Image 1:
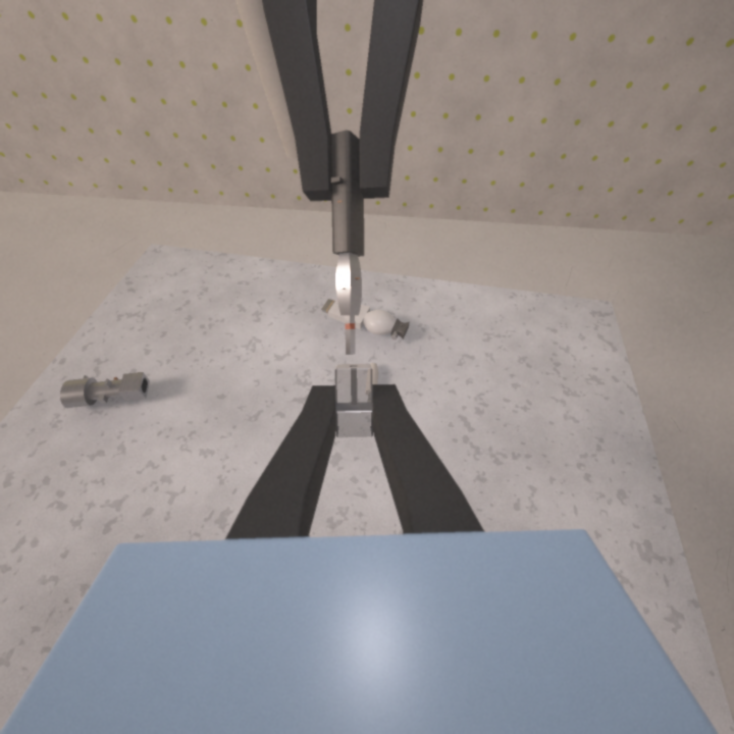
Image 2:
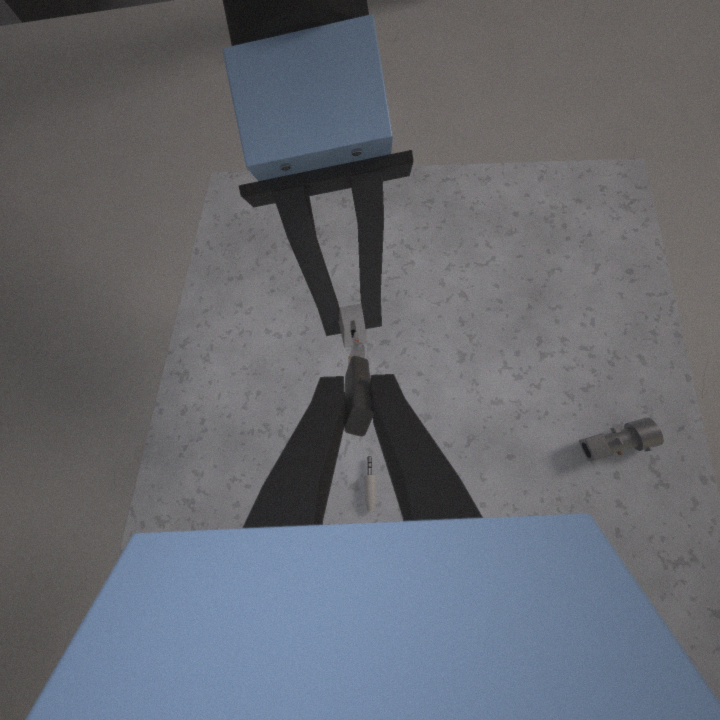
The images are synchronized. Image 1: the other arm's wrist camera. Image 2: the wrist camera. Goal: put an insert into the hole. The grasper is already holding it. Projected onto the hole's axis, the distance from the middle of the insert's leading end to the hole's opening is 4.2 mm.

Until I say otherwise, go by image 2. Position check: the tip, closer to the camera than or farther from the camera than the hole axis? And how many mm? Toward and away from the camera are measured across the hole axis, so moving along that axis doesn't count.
closer, 0.7 mm

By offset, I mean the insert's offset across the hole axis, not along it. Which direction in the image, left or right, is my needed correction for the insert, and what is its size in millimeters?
Left, 0.9 mm

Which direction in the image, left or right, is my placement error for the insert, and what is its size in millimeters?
Right, 0.9 mm

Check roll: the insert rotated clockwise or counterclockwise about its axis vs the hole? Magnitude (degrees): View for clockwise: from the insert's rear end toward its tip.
Hard to tell from this view: somewhere between 52 deg clockwise and 18 deg clockwise. A closer look or another angle would help.

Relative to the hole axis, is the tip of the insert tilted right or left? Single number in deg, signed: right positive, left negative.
0

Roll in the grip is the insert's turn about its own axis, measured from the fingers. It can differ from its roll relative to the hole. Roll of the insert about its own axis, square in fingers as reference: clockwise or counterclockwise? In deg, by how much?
Can't tell exactly from this view: somewhere between 49 deg clockwise and 14 deg clockwise. A closer look or another angle would help.
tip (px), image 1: (350, 354)
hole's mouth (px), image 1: (353, 366)
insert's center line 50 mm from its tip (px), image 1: (348, 207)
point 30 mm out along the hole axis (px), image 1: (352, 279)
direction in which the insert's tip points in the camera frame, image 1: [0.01, 0.99, 0.11]
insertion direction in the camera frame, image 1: [0.01, 0.99, 0.11]
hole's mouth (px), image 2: (353, 333)
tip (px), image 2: (355, 335)
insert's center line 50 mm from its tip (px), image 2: (357, 388)
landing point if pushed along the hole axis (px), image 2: (355, 332)
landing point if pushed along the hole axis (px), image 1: (350, 366)

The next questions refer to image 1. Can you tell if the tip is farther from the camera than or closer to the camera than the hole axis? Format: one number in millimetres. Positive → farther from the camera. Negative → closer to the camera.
-0.5
